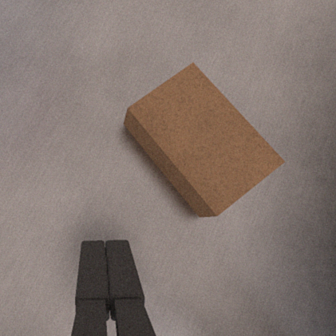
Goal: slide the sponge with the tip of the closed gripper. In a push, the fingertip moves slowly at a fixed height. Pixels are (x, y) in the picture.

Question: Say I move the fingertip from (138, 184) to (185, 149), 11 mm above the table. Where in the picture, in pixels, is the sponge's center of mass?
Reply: (196, 140)

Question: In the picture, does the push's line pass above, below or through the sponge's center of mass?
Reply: Through it

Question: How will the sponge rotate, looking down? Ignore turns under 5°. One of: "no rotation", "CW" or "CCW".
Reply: no rotation
